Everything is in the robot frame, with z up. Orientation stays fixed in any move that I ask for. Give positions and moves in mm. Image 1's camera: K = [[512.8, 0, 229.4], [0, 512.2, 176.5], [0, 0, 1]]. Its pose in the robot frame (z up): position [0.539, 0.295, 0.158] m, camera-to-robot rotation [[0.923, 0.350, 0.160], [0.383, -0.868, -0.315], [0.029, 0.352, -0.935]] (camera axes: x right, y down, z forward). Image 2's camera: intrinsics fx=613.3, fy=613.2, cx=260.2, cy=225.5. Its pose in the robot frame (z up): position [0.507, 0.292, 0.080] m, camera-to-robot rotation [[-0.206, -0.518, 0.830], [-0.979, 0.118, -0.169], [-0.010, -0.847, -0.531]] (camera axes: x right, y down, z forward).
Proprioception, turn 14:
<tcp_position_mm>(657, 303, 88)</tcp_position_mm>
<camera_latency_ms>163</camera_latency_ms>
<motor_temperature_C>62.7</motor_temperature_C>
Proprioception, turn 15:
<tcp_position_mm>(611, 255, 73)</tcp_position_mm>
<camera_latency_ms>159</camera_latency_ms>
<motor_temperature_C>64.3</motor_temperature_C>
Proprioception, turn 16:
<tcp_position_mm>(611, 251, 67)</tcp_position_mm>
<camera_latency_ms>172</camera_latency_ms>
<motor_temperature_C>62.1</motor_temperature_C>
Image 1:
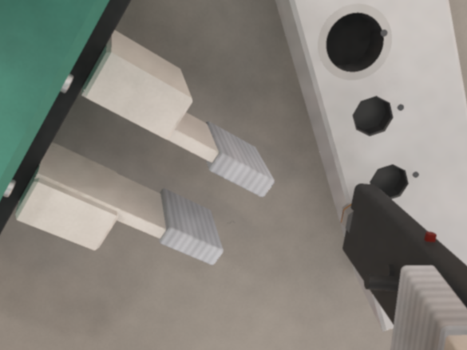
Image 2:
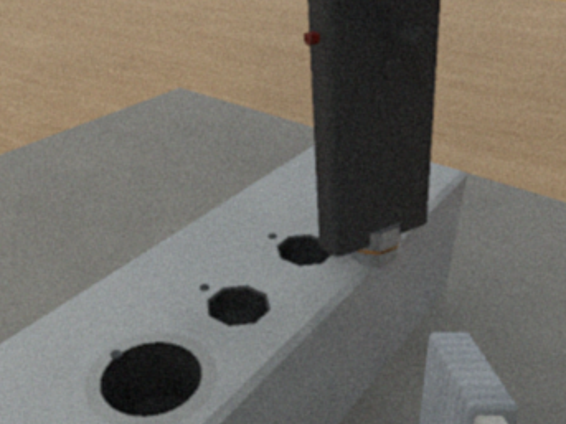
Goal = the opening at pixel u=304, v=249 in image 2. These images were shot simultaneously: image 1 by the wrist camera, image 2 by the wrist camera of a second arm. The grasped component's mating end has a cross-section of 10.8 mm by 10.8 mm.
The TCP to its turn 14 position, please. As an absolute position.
(657, 303, 88)
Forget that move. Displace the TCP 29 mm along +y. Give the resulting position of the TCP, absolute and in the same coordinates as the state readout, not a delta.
(611, 280, 67)
